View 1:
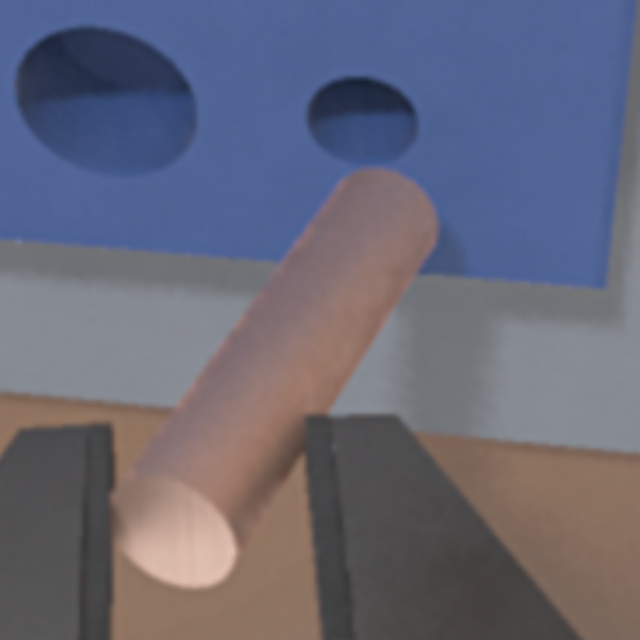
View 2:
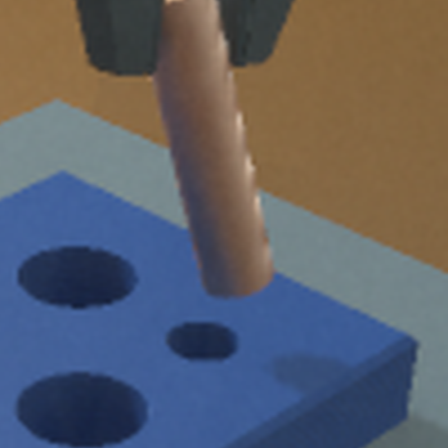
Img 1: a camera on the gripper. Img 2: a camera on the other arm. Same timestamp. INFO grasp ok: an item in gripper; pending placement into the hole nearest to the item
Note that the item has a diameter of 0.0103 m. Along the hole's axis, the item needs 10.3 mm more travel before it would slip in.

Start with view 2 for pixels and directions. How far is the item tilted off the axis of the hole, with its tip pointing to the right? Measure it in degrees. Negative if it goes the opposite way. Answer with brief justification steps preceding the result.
Tip at (238, 277)
30 mm back along its center line: (195, 90)
If it were straight, that would be at (256, 80)
The difference has a component of 60.6 px to the left
At about 7.64 px/mm, that's 60.6 / 7.64 = 7.9 mm
Its rear end leans asin(7.9 / 30) = 15° that way, so its tip points to the right
So: 15
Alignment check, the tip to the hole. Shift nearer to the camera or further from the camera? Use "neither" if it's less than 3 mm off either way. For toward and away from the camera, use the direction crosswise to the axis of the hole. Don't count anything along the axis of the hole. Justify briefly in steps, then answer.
View 2: tip at (238, 277), hole at (203, 341)
View 1: tip at (384, 218), hole at (362, 122)
Let g be the gap along the axis, d the offset away from view 2's camera, and s the offset to the right in view 2
s ≈ 4.1 mm
In view 2 it looks 9.3 mm out along the axis: 0.85 g + 0.53 d = 9.3
In view 1 it looks 8.1 mm out along the axis: 0.64 g - 0.58 d + 0.51 s = 8.1
Solving: g = 10.3 mm, d = 1.0 mm
So: neither
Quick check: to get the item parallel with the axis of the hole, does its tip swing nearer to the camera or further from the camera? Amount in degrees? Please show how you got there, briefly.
If it were straight, the item would be seen about 60° from end-on
It's seen about 57° from end-on
Its rear end leans 60 - 57 = 3° nearer to the camera, so its tip points further from the camera
So: nearer, 3°
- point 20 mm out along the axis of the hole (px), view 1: (330, 267)
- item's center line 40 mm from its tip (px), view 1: (202, 485)
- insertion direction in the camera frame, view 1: [0.18, -0.72, 0.67]
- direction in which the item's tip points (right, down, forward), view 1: [0.40, -0.55, 0.73]
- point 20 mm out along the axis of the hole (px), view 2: (213, 218)
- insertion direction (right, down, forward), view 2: [0.00, 0.80, 0.59]
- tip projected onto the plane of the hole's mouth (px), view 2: (232, 339)
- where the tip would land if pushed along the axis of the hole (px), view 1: (398, 145)
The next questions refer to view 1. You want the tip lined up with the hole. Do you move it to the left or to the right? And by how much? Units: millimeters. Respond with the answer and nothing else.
left, 3.8 mm
